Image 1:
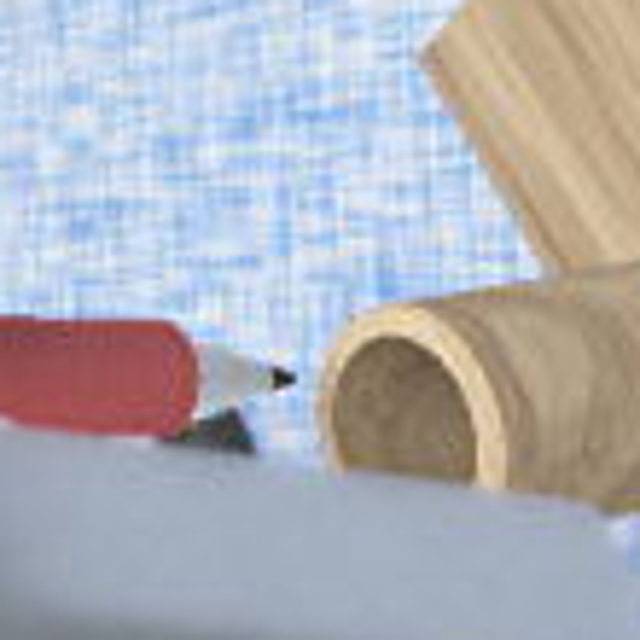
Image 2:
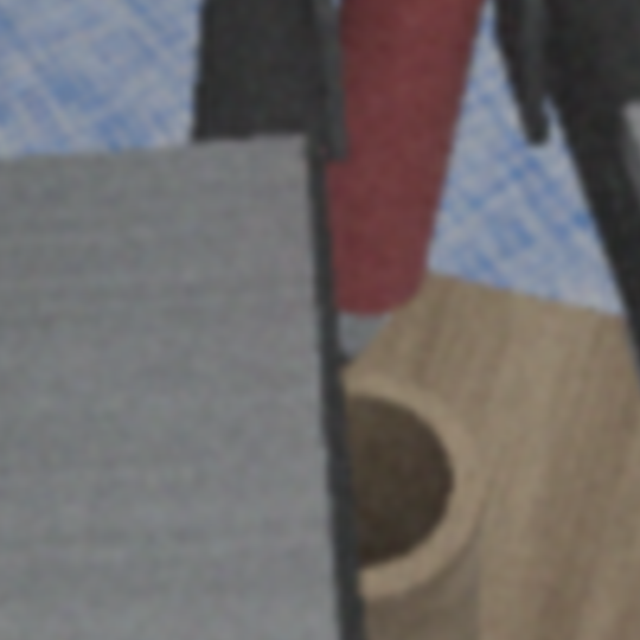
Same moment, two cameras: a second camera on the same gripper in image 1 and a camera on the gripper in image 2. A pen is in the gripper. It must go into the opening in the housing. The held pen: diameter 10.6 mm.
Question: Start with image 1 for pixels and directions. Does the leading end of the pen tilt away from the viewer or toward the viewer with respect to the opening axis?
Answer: away
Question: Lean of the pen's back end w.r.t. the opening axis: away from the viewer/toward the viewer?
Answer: toward
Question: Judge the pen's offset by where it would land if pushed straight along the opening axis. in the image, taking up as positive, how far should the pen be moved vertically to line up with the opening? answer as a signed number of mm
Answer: -7.0 mm
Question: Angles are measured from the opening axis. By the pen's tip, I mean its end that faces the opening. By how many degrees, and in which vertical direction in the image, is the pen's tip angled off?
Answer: 8° down
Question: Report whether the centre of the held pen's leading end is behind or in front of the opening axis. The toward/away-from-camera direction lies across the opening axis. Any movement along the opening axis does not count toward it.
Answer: behind
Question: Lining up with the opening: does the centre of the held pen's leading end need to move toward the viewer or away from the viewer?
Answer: toward
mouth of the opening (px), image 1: [401, 436]
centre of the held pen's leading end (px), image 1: [293, 378]
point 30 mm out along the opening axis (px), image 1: [125, 496]
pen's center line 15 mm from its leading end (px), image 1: [163, 378]
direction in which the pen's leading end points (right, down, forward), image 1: [0.87, 0.01, 0.50]
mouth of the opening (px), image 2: [353, 479]
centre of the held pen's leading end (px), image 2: [346, 363]
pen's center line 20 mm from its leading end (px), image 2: [370, 233]
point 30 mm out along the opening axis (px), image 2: [335, 311]
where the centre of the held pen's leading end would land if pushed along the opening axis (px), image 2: [349, 390]
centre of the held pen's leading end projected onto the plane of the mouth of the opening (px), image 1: [337, 370]
